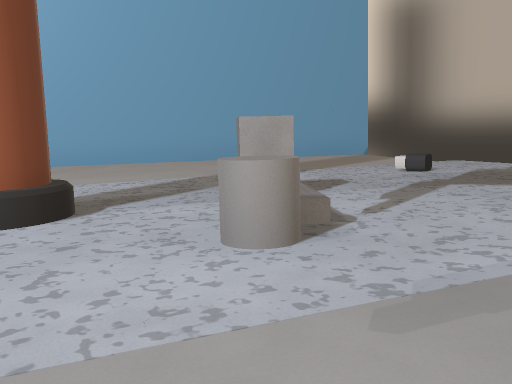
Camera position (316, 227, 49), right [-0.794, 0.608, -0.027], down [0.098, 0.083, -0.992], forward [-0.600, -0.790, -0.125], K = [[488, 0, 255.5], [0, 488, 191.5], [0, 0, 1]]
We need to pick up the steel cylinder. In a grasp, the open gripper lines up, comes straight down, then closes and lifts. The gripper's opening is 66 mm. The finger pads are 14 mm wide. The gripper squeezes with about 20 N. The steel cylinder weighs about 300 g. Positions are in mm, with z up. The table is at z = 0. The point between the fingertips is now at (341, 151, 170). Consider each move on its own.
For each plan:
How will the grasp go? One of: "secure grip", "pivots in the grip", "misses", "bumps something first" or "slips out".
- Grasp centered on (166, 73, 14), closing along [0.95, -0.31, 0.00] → bumps something first
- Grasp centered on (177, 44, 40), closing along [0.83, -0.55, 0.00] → misses
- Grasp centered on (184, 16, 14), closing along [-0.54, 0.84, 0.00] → bumps something first
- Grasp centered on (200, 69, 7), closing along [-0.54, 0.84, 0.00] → slips out
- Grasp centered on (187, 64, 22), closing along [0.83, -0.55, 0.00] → secure grip
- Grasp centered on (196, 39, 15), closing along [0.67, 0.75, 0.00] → slips out
